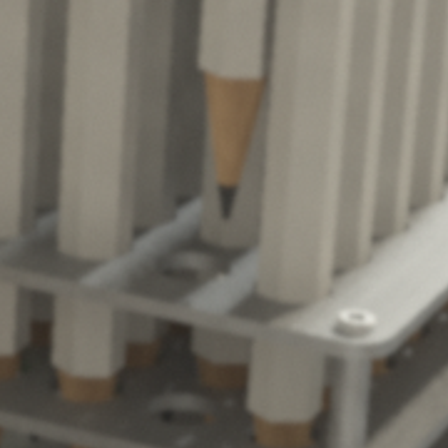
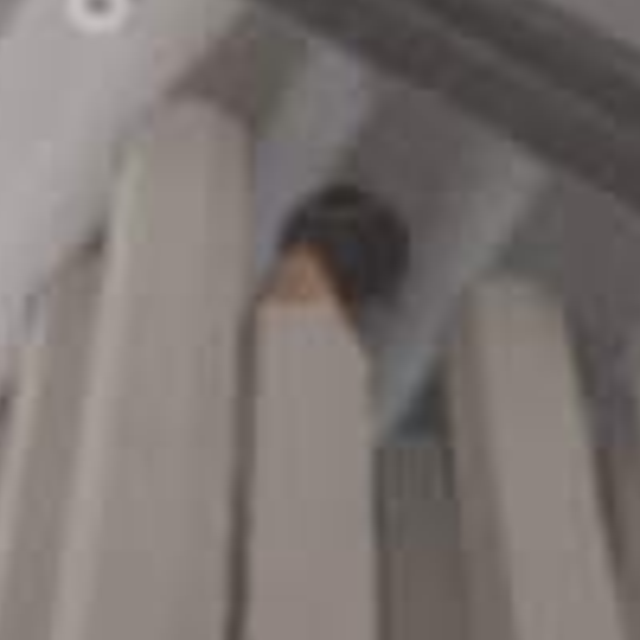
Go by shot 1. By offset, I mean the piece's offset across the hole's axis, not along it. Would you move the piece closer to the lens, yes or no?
No
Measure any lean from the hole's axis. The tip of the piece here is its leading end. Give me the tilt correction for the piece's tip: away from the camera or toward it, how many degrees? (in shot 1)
Away from the camera, 2°
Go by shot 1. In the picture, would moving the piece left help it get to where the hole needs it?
Yes
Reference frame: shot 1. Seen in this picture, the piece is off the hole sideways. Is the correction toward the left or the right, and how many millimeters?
Toward the left, 4.1 mm
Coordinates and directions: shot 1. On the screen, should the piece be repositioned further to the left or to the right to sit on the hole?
It should be repositioned further to the left.
